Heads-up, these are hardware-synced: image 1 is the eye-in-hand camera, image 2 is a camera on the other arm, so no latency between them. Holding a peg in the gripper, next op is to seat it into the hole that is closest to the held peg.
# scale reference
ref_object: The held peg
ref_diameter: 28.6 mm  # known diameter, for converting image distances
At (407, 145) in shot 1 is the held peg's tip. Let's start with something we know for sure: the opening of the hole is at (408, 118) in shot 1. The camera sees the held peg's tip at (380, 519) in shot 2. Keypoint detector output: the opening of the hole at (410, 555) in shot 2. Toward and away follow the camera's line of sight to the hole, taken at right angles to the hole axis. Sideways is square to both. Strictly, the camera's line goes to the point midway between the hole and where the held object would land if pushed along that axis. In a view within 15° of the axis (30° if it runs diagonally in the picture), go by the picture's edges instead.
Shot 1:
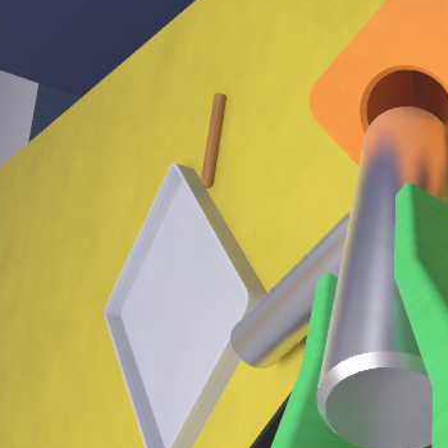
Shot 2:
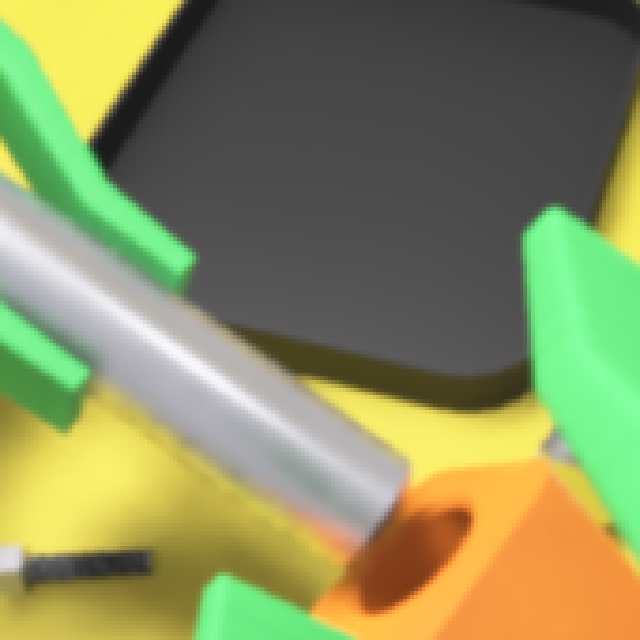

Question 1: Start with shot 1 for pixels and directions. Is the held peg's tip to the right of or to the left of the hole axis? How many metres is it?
0.002 m right
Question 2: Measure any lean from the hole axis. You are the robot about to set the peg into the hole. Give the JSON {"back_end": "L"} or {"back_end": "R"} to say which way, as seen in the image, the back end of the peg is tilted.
{"back_end": "R"}
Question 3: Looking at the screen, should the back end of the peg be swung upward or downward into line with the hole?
upward
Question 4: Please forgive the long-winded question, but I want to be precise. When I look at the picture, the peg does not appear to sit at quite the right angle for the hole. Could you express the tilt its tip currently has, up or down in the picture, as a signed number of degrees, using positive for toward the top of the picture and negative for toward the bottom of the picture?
+6°
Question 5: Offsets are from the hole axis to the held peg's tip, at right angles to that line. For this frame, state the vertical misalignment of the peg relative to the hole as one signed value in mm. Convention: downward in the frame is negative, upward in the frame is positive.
-6 mm
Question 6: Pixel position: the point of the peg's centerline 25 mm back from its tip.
(405, 183)
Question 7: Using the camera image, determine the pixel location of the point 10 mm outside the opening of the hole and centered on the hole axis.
(399, 127)
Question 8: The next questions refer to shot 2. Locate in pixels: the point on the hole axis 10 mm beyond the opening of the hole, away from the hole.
(380, 523)
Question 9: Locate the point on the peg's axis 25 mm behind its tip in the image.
(284, 452)
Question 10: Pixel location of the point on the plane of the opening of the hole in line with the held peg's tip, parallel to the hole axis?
(404, 544)
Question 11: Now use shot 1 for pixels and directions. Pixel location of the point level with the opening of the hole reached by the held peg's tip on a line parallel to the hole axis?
(414, 137)
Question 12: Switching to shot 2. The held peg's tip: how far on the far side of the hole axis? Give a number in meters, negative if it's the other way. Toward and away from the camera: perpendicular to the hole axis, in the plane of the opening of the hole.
0.007
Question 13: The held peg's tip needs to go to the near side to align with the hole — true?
yes
